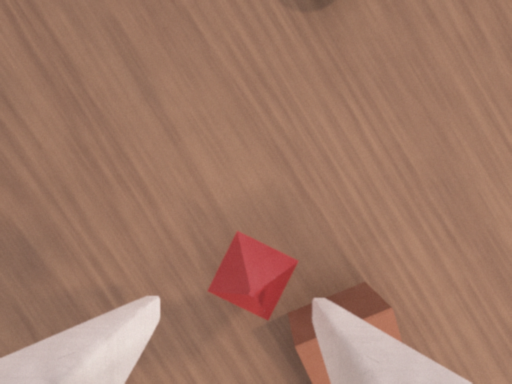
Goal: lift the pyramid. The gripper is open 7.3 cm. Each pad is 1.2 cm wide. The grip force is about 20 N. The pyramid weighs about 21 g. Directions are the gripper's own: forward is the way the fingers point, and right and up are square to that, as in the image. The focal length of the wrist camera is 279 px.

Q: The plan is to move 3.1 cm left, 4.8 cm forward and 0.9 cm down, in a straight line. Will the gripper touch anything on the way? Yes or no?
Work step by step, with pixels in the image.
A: Path of the gripper's tip: [236, 308] to [194, 287]
Height above the table: 5.9 cm to 1.0 cm
After 4.3 cm, a finger hits the pyramid at [263, 286].
Answer: Yes

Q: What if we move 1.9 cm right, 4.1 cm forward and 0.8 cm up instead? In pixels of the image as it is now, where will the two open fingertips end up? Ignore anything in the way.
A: [213, 264] and [330, 265]

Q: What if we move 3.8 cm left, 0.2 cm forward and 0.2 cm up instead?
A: [83, 301] and [233, 303]

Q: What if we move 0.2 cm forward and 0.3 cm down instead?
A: [161, 311] and [311, 313]
